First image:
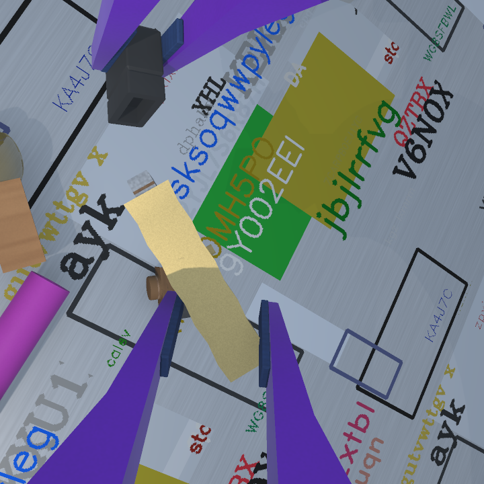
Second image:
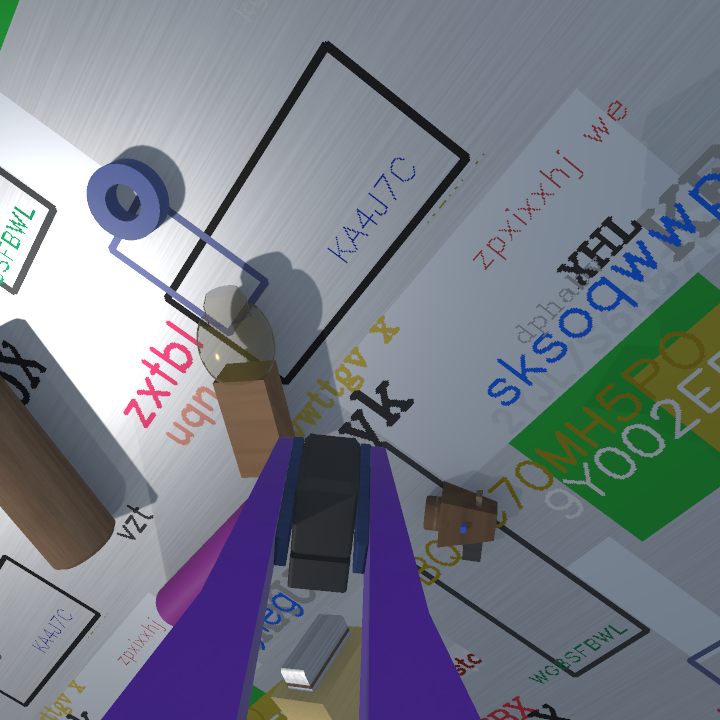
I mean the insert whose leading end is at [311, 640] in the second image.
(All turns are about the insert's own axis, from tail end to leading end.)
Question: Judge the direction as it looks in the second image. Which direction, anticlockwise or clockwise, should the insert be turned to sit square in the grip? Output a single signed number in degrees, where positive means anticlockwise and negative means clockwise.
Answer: -5
